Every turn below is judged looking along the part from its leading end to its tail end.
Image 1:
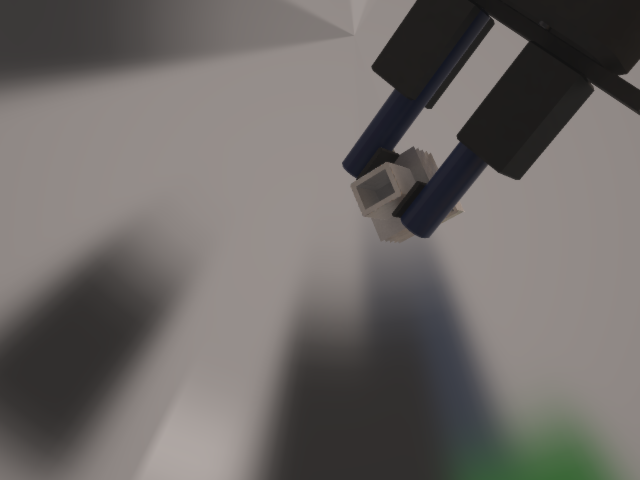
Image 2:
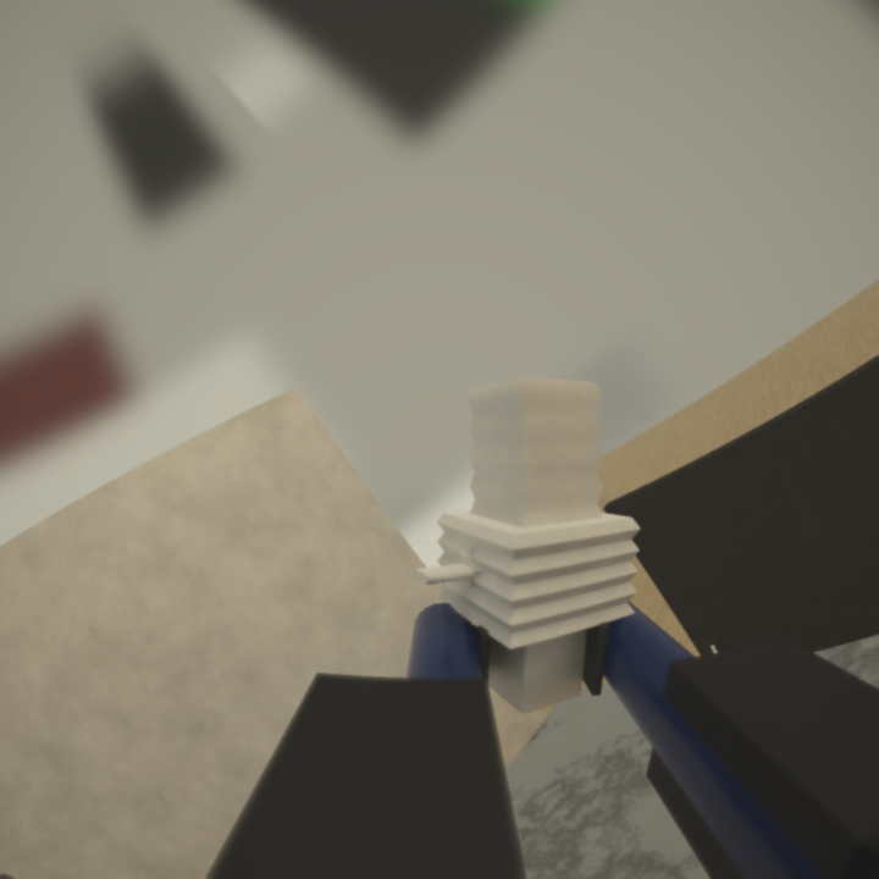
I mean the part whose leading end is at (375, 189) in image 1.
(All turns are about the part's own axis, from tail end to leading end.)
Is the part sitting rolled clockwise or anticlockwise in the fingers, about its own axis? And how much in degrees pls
23° clockwise
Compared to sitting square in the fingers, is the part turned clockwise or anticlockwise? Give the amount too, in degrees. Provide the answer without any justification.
23° clockwise
